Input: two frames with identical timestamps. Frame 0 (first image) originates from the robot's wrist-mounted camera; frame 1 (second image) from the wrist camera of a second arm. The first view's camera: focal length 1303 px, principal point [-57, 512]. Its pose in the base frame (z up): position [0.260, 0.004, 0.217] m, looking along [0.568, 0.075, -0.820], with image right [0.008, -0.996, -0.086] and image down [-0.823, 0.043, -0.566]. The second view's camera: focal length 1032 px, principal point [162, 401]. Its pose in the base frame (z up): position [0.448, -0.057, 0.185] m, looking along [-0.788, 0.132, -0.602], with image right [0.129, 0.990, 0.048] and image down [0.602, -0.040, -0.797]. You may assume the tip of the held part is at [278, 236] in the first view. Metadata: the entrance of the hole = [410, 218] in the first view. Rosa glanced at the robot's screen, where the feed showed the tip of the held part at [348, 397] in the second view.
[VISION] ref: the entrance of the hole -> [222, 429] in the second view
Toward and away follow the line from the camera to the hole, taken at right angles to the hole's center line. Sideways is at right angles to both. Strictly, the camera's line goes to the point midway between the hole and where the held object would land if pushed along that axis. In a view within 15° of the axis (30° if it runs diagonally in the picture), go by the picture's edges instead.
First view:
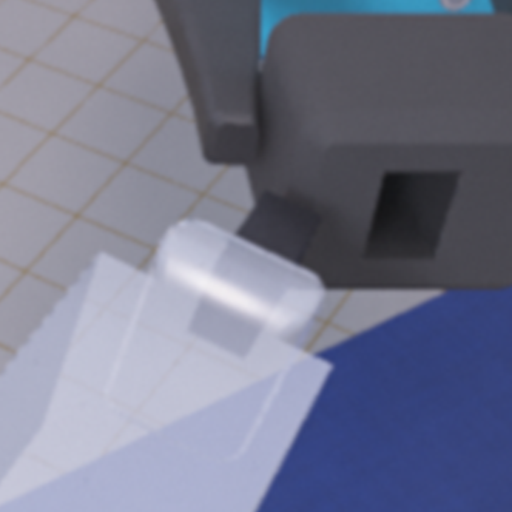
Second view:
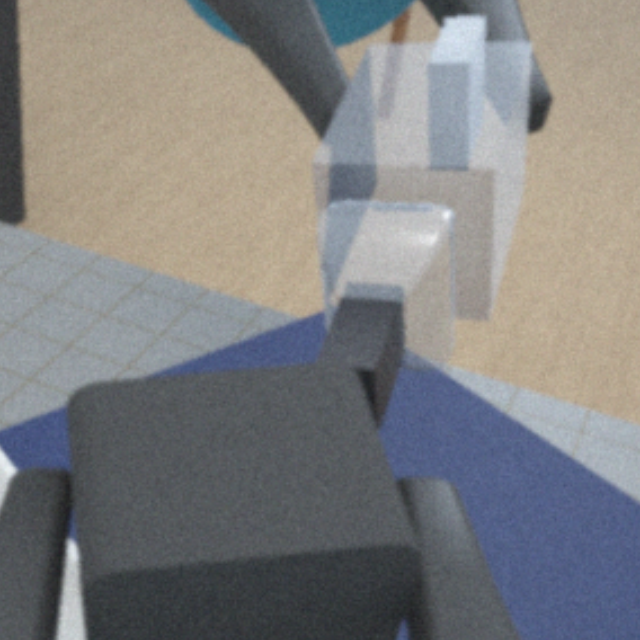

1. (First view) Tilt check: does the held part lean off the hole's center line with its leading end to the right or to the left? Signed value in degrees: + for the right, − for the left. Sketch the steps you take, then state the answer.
Leading end at [278, 236]
30 mm back along its center line: [169, 405]
If it were straight, that would be at [331, 430]
The difference has a component of 143.8 px to the left
At about 11.37 px/mm, that's 143.8 / 11.37 = 12.6 mm
Its tail end leans asin(12.6 / 30) = 25° that way, so its leading end points to the right
So: 25
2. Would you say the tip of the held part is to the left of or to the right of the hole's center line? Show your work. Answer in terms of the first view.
Leading end at [278, 236], hole at [410, 218]
Gap along the axis ≈ 3.1 mm
Pushed straight in, it lands at [274, 220]
Its miss has a component of 129.6 px to the left
Scale that way ≈ 10.0 px/mm
Offset = 129.6 / 10.0 = 13.0 mm
So: Left
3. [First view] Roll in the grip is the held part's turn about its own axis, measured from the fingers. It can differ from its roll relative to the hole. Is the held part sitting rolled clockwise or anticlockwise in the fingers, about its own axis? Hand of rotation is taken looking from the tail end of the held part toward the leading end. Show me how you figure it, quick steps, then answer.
Across its leading end, its midline runs from [252, 224] to [305, 249]
Square in the fingers, that would run from [250, 229] to [307, 244]
So it's rolled about 11° clockwise
So: Clockwise
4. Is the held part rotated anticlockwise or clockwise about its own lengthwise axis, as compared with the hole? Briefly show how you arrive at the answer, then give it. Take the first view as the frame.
Across its leading end, its midline runs from [252, 224] to [305, 249]
Matched to the hole, that would run from [250, 229] to [307, 244]
So it's rolled about 11° clockwise
So: Clockwise
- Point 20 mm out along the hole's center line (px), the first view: [457, 336]
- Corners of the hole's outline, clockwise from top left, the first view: [384, 173], [461, 172], [434, 260], [361, 260]
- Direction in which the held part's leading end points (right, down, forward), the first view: [0.49, -0.64, 0.60]
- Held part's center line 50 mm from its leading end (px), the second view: [434, 157]
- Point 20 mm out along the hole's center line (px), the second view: [196, 304]
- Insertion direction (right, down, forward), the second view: [0.12, 0.72, -0.68]
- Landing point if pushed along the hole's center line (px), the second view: [355, 419]
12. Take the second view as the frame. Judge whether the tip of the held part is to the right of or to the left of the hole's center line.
Right
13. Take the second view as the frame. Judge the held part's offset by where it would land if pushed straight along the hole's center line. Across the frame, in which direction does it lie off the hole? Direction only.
right
